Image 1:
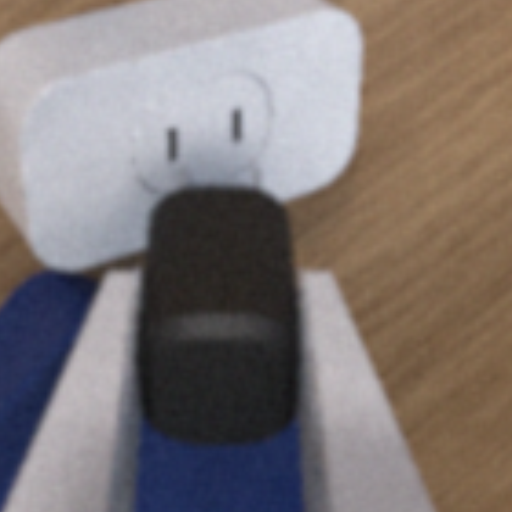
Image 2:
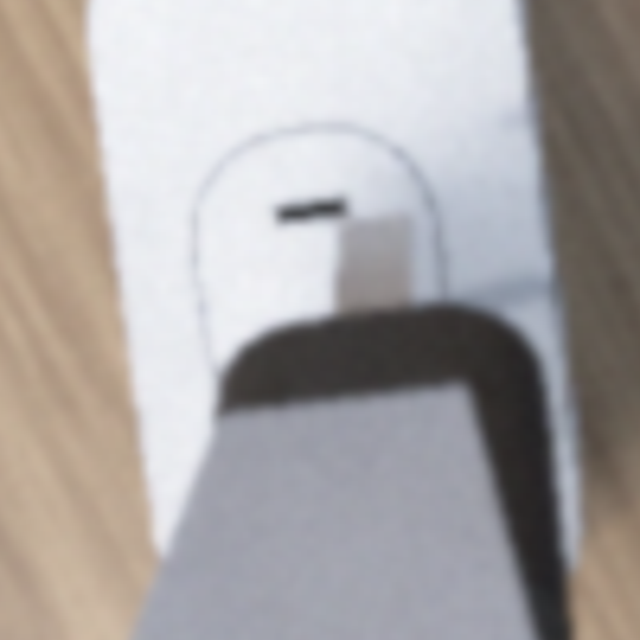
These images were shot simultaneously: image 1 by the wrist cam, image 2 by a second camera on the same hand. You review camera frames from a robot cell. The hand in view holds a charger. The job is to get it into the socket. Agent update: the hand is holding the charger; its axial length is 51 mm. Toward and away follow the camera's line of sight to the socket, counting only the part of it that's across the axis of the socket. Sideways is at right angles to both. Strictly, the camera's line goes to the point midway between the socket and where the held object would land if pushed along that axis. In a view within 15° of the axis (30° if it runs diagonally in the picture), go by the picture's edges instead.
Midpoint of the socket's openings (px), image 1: [204, 134]
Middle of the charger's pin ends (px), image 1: [219, 180]
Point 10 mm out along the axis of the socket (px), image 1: [233, 161]
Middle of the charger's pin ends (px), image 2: [385, 282]
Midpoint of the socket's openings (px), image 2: [320, 282]
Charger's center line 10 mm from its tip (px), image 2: [386, 352]
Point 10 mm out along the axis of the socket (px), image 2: [305, 294]
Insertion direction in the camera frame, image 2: [0.10, -0.04, 0.99]
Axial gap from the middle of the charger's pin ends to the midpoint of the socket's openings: 5.4 mm
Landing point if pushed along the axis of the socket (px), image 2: [391, 276]
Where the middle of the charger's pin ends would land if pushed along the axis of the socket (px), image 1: [204, 165]
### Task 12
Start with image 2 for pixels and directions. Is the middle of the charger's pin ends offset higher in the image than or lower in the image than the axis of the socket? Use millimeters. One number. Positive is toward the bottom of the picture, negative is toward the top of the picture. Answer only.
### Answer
-0.6
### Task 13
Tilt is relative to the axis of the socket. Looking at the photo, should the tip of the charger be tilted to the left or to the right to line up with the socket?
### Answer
To the right.
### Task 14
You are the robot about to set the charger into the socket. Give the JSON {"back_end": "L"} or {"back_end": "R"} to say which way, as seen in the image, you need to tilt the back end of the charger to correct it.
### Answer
{"back_end": "L"}
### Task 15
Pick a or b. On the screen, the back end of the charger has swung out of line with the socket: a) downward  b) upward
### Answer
a
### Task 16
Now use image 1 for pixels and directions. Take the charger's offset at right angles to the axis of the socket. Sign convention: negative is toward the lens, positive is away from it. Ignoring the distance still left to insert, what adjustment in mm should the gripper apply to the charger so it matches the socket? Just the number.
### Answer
-4.9
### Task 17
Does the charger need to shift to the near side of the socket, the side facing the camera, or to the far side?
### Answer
near
